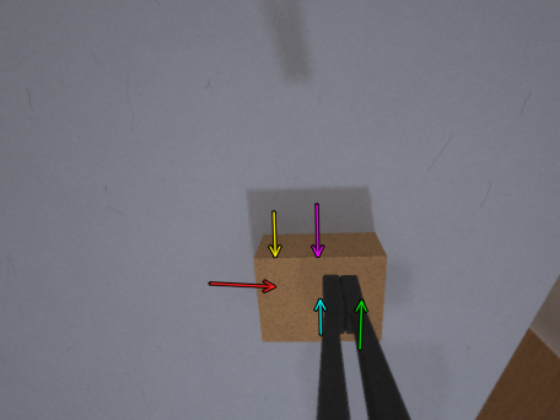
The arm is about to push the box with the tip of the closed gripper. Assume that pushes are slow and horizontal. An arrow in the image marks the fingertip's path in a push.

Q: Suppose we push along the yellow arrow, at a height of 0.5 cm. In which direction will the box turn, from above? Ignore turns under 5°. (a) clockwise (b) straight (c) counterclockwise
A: c
